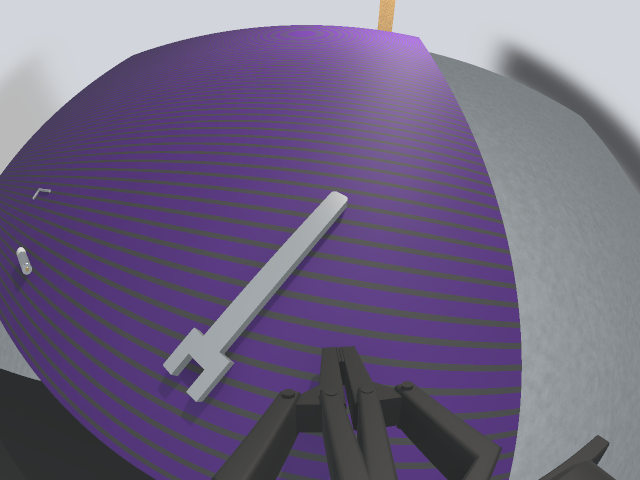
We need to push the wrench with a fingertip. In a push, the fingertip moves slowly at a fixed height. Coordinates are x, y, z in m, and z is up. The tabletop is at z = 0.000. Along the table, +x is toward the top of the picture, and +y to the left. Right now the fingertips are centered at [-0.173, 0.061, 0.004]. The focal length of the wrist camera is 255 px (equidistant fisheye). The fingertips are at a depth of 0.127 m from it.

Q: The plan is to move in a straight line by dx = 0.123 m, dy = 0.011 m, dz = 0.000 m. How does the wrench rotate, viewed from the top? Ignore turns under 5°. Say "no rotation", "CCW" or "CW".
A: CCW

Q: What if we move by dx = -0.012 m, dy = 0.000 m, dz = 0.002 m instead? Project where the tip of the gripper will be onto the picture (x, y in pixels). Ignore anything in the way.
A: [339, 380]

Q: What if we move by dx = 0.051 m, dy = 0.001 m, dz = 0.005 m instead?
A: [335, 269]

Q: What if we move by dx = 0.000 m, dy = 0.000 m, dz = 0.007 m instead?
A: [339, 357]
